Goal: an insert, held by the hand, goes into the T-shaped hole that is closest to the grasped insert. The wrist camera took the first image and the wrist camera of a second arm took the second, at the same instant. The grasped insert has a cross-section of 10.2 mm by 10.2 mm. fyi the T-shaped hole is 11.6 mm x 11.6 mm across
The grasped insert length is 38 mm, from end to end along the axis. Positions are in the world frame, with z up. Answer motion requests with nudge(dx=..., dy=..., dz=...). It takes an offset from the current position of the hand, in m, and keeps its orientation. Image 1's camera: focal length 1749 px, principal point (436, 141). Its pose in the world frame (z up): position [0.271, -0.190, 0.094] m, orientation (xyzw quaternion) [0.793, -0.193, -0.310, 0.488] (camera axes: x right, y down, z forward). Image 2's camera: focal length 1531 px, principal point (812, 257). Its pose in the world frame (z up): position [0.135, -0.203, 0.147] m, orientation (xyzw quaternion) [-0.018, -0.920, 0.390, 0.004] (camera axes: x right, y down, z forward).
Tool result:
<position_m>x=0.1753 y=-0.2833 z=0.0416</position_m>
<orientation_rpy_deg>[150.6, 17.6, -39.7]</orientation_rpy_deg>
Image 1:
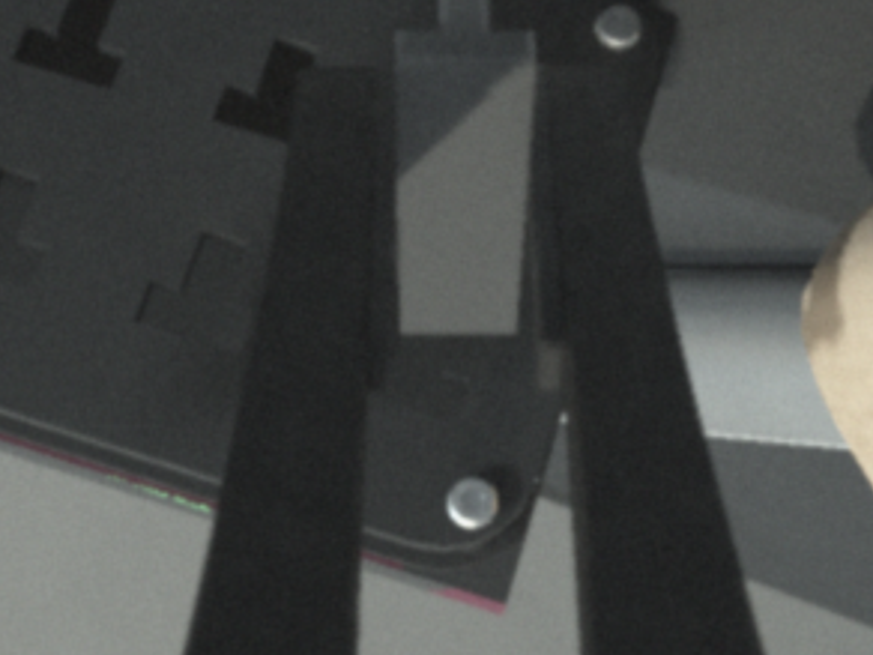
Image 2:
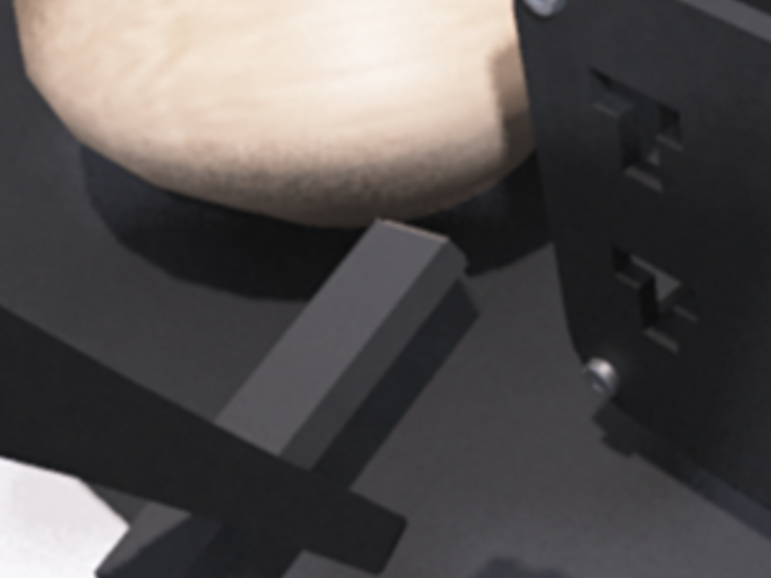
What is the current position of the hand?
x=0.1753 y=-0.2833 z=0.0416
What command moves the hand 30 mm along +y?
nudge(dx=0.0000, dy=0.0300, dz=0.0000)
